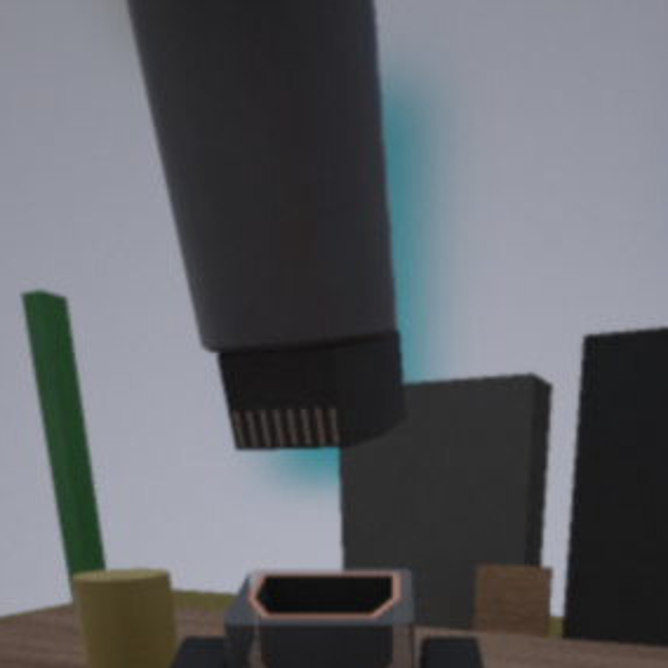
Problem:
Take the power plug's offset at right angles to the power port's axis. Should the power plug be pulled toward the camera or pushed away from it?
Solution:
pushed

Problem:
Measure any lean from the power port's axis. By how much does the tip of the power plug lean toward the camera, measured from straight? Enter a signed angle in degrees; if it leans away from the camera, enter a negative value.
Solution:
-2°

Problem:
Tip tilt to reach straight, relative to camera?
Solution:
2° toward the camera.

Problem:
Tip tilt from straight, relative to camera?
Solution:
2° away from the camera.

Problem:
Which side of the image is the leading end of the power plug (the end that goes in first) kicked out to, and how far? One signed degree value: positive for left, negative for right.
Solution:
-5°

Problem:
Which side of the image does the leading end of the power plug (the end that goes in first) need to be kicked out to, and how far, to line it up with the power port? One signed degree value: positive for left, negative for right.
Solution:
5°
